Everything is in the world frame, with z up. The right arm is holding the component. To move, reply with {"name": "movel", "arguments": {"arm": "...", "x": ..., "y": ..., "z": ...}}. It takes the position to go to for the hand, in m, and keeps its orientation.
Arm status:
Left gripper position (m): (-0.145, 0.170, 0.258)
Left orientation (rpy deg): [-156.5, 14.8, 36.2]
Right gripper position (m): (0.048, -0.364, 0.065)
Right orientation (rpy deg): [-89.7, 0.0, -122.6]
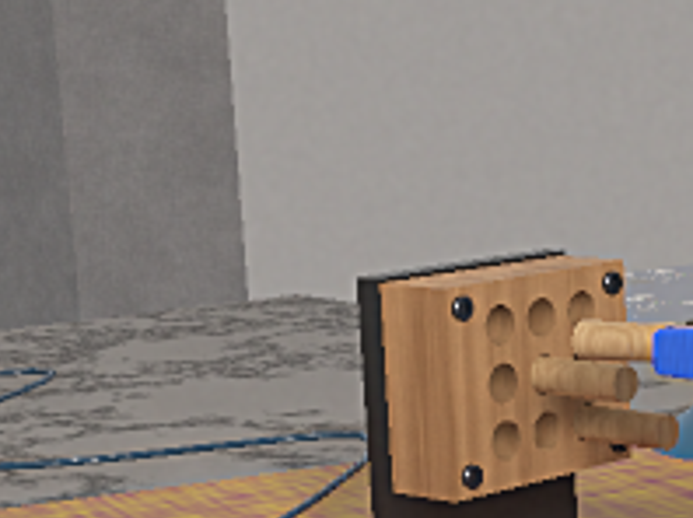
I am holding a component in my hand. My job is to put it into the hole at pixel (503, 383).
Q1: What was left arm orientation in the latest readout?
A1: [-156.5, 14.8, 36.2]
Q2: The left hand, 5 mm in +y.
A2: {"name": "movel", "arguments": {"arm": "left", "x": -0.145, "y": 0.175, "z": 0.258}}
